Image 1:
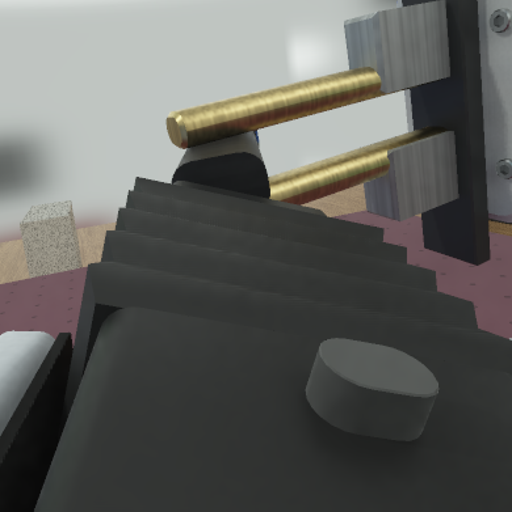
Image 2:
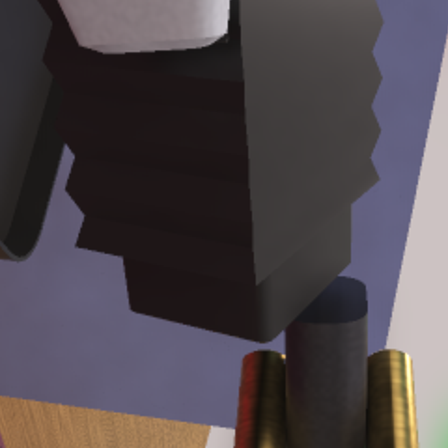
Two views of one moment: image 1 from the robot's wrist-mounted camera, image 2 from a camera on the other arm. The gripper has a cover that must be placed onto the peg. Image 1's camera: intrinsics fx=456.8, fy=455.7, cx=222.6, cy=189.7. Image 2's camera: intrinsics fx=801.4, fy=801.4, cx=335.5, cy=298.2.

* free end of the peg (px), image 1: (220, 189)
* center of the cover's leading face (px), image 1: (236, 253)
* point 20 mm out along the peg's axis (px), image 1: (217, 231)
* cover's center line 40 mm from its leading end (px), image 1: (279, 439)
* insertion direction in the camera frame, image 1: [0.02, -0.26, 0.96]
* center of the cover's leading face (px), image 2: (246, 284)
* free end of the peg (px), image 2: (326, 298)
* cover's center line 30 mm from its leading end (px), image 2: (232, 59)
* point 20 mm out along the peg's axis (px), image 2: (325, 155)
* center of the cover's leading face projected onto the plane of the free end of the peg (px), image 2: (247, 299)
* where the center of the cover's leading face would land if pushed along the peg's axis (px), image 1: (236, 248)

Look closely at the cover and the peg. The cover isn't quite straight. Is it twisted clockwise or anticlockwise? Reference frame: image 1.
clockwise

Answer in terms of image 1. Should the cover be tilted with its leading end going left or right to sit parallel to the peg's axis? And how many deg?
right, 5 degrees

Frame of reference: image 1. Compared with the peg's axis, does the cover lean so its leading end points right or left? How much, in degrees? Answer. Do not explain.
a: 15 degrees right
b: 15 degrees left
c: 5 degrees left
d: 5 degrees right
c

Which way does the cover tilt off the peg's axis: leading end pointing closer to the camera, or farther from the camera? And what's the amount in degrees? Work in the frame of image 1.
farther, 1 degree

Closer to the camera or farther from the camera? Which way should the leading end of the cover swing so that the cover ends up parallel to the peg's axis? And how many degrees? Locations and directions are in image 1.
closer, 1 degree

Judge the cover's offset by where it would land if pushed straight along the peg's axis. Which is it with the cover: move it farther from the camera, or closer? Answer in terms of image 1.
Move it closer to the camera, 10.4 mm.

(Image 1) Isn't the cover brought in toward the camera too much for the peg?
No

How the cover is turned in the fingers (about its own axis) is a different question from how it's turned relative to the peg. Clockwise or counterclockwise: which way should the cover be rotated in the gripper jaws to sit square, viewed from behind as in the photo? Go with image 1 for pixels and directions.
Counterclockwise
